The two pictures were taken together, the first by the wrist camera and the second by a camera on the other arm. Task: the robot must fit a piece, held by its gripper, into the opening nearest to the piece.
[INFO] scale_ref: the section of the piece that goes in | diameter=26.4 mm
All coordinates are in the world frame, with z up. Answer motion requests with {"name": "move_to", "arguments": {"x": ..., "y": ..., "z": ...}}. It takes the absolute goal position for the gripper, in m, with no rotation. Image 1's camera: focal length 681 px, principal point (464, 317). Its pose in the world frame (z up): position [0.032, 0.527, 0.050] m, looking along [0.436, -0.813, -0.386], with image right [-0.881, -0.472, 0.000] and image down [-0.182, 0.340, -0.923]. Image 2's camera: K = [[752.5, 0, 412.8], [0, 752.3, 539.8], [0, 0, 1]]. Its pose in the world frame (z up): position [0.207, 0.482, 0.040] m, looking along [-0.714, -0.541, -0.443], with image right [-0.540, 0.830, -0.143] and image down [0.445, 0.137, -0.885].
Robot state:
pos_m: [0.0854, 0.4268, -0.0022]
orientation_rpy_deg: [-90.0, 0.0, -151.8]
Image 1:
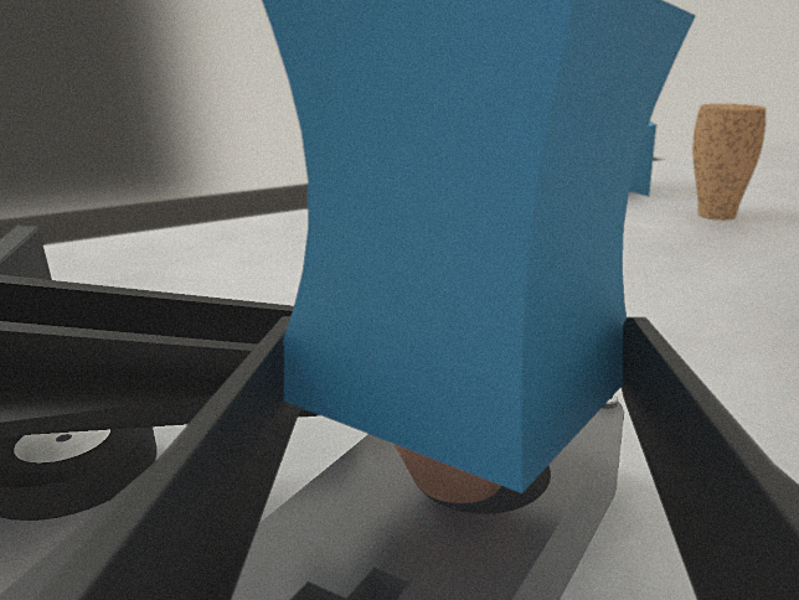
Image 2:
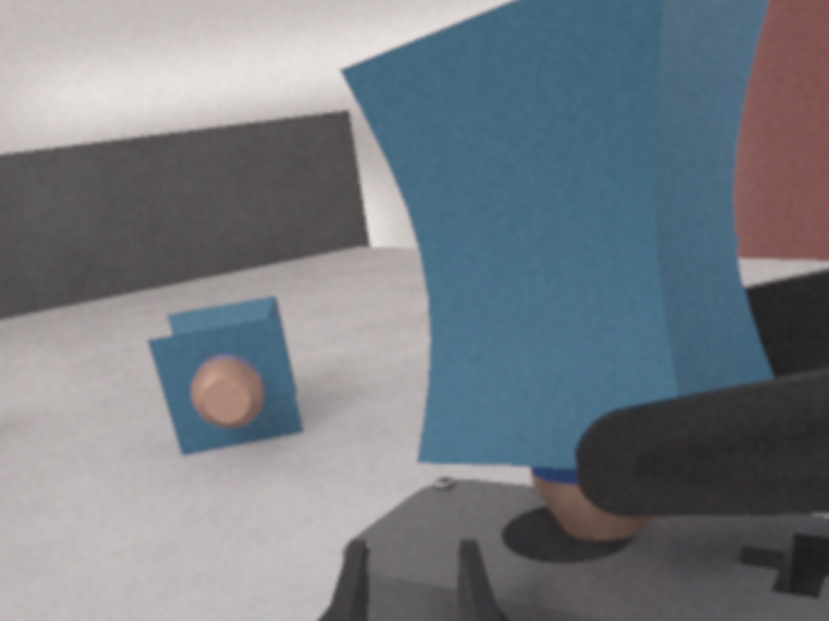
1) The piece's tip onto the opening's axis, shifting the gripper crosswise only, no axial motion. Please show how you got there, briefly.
Now at [0.0854, 0.4268, -0.0022]
Move by [-0.0009, -0.0087, 0.0000]
x: 0.0854 - 0.0009 = 0.0845
y: 0.4268 - 0.0087 = 0.4181
z: -0.0022 + 0.0000 = -0.0022
Answer: {"name": "move_to", "arguments": {"x": 0.0845, "y": 0.4181, "z": -0.0022}}
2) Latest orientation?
[-90.0, 0.0, -151.8]
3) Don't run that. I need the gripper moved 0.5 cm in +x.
{"name": "move_to", "arguments": {"x": 0.0904, "y": 0.4268, "z": -0.0022}}
